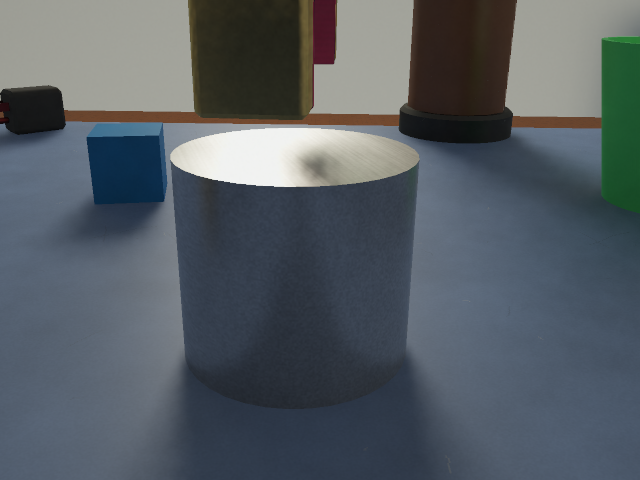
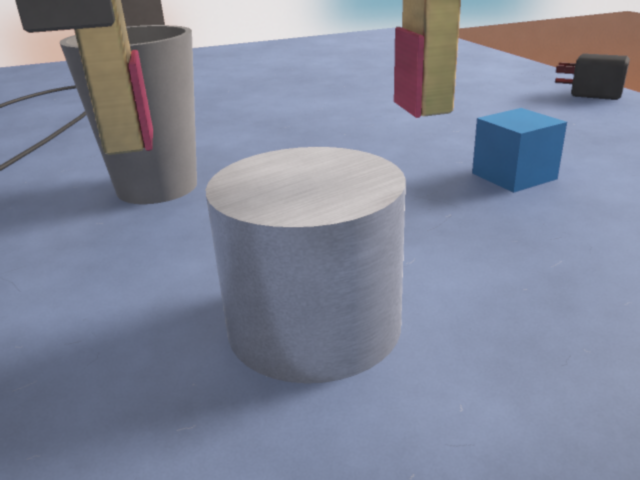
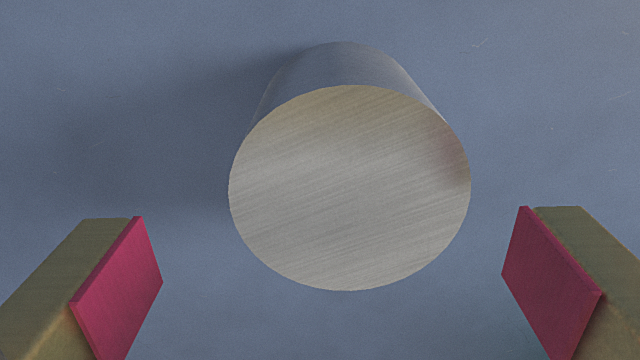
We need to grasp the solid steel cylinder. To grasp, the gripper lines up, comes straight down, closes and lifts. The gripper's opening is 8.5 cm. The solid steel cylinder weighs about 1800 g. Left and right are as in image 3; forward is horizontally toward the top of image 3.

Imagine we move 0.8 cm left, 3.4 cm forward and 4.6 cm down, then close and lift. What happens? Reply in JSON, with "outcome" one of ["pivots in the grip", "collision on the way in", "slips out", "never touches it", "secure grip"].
{"outcome": "slips out"}
